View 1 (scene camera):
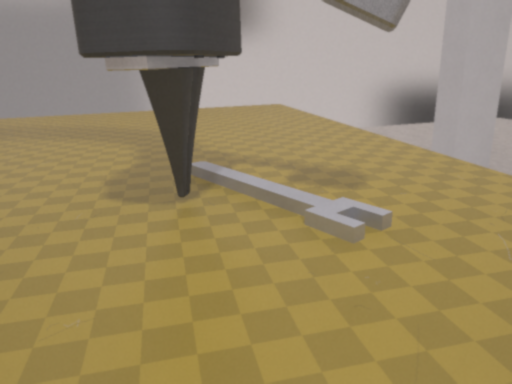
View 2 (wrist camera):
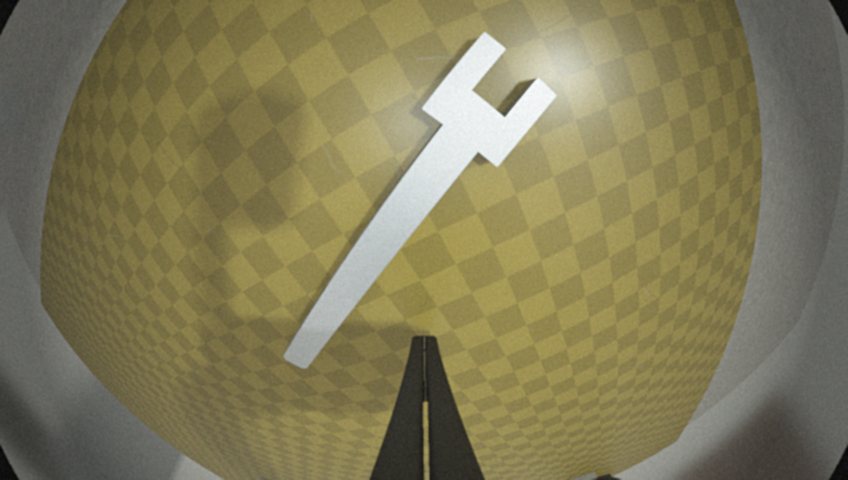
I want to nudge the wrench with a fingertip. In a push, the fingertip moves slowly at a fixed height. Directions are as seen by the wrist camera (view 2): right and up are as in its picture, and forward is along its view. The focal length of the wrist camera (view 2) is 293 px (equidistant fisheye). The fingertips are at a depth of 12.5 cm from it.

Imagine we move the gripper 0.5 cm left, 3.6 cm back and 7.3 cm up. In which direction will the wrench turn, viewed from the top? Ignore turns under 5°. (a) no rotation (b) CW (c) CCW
c
